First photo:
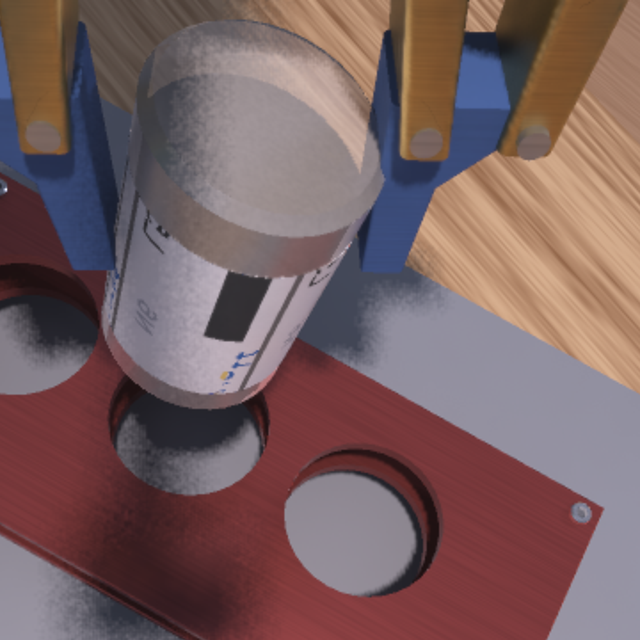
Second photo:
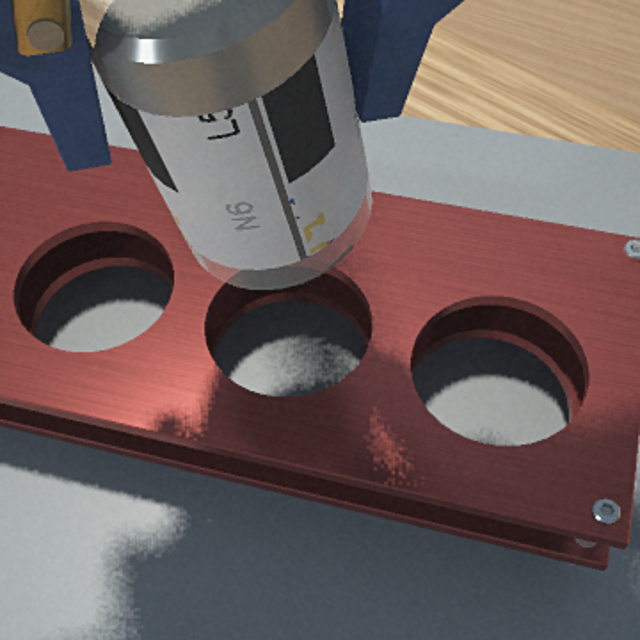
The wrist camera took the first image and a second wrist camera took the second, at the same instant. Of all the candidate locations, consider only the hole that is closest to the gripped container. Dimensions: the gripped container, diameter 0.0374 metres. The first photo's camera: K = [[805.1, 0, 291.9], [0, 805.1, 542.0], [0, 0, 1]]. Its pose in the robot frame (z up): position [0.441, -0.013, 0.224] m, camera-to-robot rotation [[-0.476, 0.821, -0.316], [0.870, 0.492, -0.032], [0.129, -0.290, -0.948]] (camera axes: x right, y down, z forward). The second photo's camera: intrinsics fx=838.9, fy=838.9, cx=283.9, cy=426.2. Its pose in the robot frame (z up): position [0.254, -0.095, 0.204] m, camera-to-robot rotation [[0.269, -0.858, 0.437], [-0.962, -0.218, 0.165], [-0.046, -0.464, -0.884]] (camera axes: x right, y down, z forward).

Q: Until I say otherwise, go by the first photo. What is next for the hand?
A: Tilt the gripped container's back end 10° left, pivoting on its leading end. Move the gripped container 1.3 mm to the near side. Then slide it straight in.
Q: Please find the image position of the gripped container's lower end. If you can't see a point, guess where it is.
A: [193, 331]
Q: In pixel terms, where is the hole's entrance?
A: [189, 419]
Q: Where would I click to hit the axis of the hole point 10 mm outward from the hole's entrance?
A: [190, 401]
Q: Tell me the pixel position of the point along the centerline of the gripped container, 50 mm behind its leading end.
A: [257, 154]
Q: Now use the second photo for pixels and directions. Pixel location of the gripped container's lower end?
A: [279, 215]
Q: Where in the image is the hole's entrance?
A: [288, 323]
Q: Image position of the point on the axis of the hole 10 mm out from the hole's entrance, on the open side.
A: [286, 298]
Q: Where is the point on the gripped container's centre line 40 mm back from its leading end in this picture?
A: [223, 54]
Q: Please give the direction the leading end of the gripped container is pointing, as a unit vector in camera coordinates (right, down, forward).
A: [0.21, 0.41, 0.89]
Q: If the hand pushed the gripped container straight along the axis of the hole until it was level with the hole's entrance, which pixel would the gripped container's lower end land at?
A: [287, 328]
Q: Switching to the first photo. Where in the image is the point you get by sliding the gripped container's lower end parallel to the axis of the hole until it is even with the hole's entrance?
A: [191, 414]
